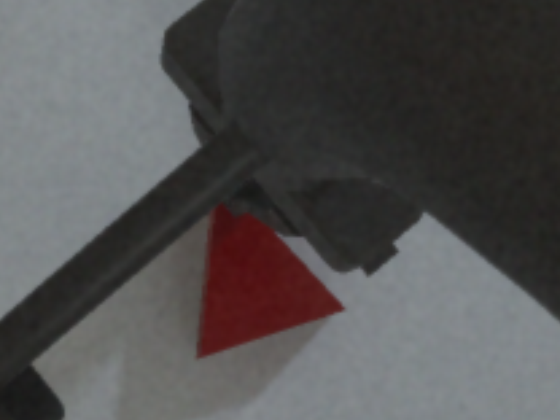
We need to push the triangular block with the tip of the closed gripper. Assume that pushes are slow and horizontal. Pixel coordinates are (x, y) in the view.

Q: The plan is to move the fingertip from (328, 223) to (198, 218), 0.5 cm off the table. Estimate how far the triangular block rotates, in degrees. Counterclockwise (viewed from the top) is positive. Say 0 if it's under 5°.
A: 36
